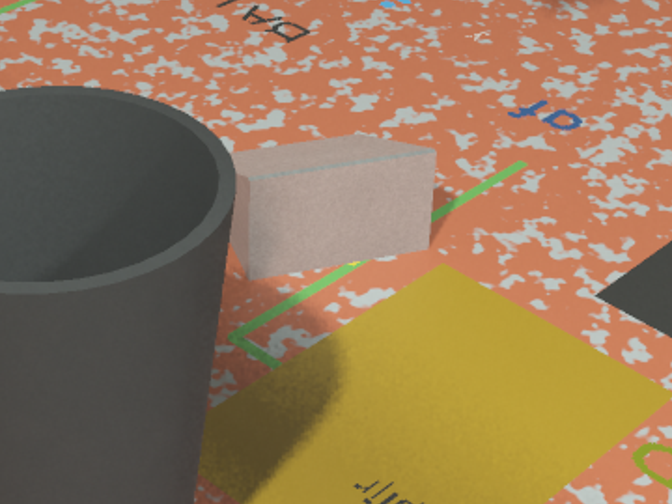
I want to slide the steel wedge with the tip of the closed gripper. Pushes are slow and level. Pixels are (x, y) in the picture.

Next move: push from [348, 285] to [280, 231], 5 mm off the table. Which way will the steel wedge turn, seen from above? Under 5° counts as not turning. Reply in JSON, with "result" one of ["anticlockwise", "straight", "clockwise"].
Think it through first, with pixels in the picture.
In the picture, it goes mostly left.
The center of mass is at [317, 189]. Projected to the push's height, it's at [316, 207].
The push's line passes below the center of mass.
Pushing left, below the center of mass, turns it clockwise.
Answer: {"result": "clockwise"}
